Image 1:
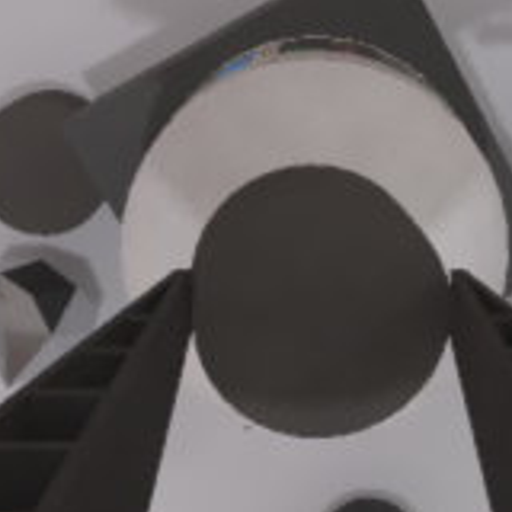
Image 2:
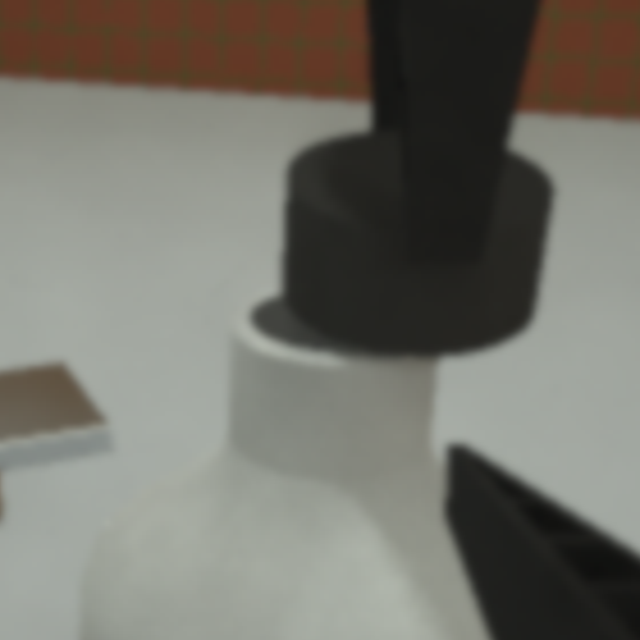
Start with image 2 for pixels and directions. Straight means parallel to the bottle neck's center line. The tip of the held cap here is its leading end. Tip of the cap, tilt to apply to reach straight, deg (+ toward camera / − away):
7°
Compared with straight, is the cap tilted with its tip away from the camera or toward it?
It's tilted with its tip away from the camera.
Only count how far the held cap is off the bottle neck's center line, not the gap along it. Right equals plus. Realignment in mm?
-10.7 mm
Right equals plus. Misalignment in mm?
10.7 mm
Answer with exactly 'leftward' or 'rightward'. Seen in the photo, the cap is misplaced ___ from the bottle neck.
rightward
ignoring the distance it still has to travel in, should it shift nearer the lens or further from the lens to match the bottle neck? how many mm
nearer the lens, 1.9 mm
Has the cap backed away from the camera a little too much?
Yes
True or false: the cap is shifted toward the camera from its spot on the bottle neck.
False
